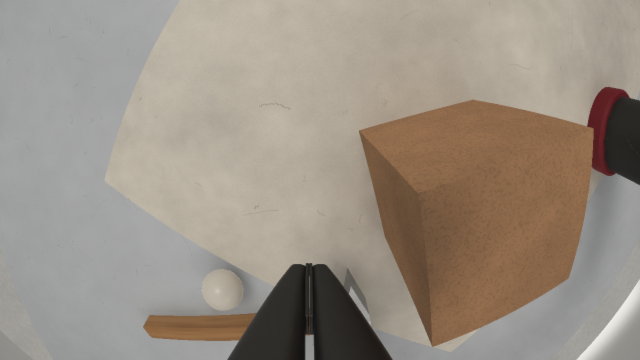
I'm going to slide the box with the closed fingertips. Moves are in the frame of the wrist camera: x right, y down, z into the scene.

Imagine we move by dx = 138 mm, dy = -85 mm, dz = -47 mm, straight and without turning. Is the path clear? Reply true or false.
false

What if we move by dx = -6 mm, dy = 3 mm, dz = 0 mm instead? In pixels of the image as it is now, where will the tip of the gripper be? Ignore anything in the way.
(296, 278)

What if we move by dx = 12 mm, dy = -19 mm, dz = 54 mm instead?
(329, 220)

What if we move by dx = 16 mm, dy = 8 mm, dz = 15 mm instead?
(339, 276)

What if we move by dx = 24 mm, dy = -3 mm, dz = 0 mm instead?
(357, 266)

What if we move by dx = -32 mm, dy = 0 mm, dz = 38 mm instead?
(262, 252)

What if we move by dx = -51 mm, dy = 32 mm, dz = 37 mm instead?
(237, 295)
